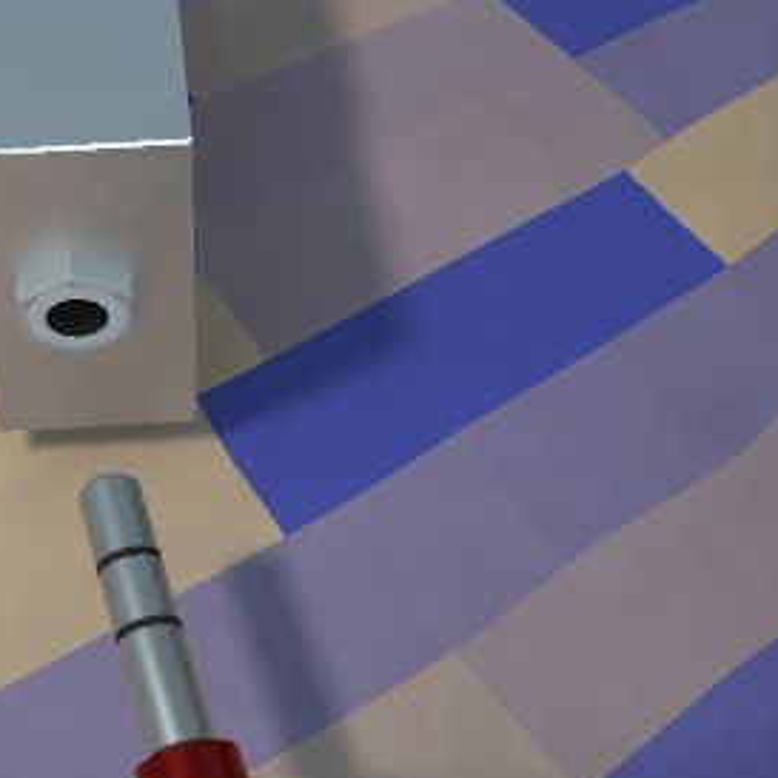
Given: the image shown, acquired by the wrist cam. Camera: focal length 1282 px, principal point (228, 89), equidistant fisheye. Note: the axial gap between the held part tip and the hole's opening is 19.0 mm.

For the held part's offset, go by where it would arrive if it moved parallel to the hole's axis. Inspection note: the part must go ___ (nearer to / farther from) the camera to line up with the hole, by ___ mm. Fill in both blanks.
Nearer to, 2.8 mm
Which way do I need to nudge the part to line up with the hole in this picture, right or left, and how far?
Left, 2.5 mm
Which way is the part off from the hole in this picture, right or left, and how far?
Right, 2.5 mm
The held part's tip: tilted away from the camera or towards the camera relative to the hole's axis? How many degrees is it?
away, 1°
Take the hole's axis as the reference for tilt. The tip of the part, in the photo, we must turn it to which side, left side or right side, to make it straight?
right
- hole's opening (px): (77, 318)
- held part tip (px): (107, 484)
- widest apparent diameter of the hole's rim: 64 px
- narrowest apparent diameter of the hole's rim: 38 px
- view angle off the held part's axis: 60°
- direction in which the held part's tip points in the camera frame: [-0.28, -0.65, 0.71]
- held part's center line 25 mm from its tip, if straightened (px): (120, 719)
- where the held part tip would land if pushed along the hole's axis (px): (100, 332)
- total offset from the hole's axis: 3.7 mm
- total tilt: 11°
